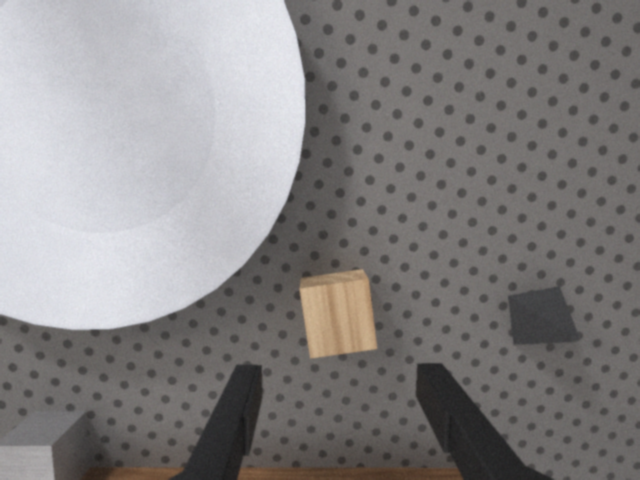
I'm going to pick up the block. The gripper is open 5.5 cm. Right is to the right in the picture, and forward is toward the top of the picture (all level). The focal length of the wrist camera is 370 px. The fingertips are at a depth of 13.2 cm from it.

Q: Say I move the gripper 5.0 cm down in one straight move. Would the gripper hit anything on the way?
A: No

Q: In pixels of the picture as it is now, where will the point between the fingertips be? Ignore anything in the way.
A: (332, 327)

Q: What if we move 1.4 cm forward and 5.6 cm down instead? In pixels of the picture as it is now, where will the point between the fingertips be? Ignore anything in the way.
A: (331, 296)

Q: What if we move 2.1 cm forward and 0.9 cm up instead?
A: (342, 333)

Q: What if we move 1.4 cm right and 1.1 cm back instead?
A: (377, 408)

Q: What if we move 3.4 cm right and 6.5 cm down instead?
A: (393, 315)

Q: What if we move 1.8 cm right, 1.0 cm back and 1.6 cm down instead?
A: (379, 382)

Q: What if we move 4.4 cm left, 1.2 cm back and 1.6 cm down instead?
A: (226, 388)

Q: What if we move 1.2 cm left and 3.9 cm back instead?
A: (306, 477)

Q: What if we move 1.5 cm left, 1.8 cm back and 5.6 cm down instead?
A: (302, 355)
